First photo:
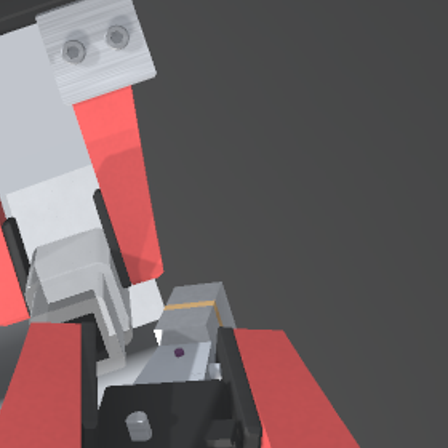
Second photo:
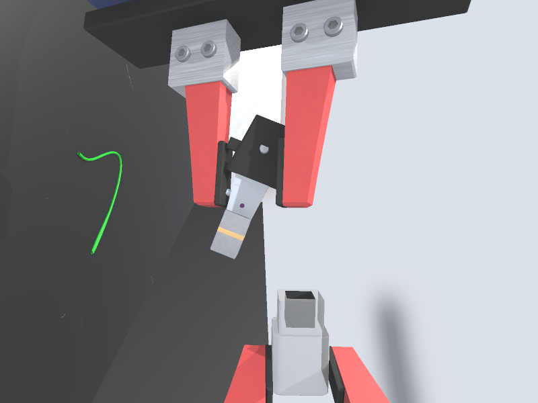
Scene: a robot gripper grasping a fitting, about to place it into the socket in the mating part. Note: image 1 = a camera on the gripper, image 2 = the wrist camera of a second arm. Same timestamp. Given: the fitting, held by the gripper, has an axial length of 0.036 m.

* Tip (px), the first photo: x=205, y=306
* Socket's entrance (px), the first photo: x=77, y=342
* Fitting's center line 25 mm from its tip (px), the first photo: x=157, y=431
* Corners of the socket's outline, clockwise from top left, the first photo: x=45, y=327, x=93, y=312, x=109, y=358, x=62, y=372
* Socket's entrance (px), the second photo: x=299, y=294
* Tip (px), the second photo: x=224, y=252
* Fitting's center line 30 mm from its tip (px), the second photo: x=266, y=145
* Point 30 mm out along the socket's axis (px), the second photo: x=302, y=187
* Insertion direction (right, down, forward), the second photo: [-0.02, 1.00, 0.01]
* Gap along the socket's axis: 12 mm
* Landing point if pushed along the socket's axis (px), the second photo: x=223, y=299
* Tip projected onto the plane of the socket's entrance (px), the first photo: x=194, y=266

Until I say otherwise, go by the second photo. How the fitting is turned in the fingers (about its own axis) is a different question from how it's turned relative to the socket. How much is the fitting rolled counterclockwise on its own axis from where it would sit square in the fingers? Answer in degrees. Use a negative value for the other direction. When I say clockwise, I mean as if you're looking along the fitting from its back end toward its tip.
+21

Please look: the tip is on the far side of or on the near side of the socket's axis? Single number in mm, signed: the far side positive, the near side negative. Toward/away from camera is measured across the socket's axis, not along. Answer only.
-6

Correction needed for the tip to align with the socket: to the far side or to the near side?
Far side

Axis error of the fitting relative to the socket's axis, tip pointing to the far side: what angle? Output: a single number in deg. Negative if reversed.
+1

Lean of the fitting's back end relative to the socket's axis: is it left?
No

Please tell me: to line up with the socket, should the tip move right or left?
Right

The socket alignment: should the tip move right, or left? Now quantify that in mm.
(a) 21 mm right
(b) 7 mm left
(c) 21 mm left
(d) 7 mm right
a

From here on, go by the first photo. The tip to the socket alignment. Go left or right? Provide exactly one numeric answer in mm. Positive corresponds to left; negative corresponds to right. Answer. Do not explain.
+19

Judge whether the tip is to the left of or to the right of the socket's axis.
Right
